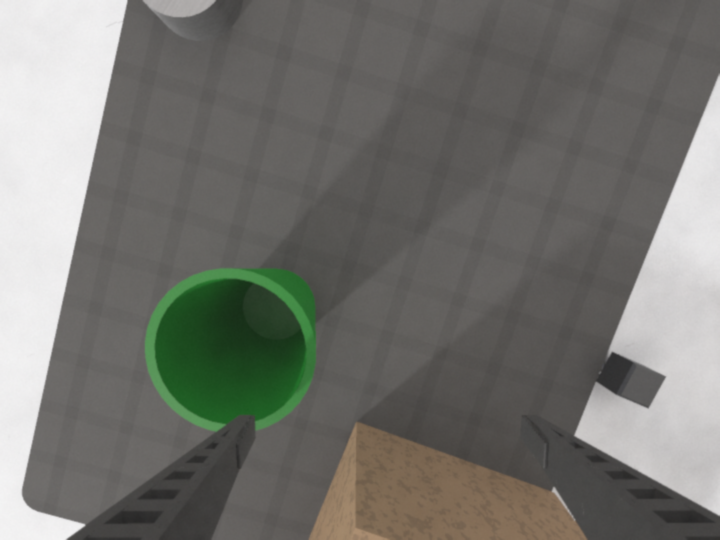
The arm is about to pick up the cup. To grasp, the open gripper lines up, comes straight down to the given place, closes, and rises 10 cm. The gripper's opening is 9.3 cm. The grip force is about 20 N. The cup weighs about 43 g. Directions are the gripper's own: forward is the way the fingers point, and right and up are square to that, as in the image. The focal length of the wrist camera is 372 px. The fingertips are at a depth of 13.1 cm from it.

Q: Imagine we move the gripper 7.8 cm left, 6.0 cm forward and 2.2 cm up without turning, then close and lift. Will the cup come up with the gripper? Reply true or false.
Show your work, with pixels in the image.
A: Open fingertips: (132, 321) and (317, 321)
Their height above the table: 2.6 cm
Way in: a finger hits the cup at (304, 369).
Answer: false
